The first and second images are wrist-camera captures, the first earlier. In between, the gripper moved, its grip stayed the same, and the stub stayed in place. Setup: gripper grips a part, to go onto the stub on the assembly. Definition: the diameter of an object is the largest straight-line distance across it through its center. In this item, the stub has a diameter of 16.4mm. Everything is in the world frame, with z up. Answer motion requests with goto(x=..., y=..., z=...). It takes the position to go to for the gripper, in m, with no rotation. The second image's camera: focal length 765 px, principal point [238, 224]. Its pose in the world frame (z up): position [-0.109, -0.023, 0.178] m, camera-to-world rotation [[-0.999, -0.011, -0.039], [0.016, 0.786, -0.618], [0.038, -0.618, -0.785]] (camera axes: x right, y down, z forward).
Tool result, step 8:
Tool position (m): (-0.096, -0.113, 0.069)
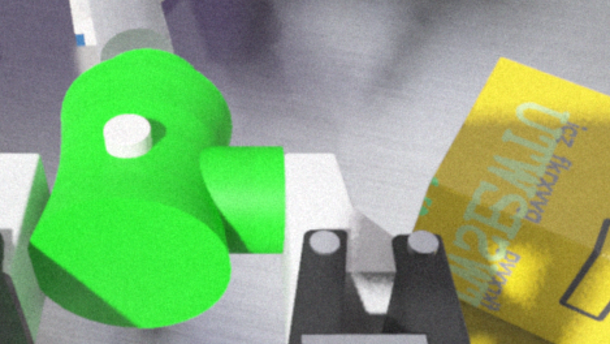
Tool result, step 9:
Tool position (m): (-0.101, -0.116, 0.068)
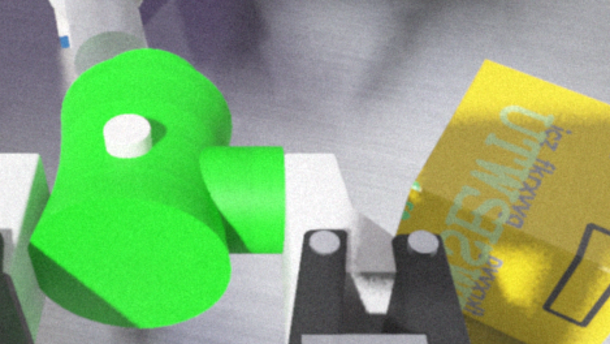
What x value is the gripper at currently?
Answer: -0.101
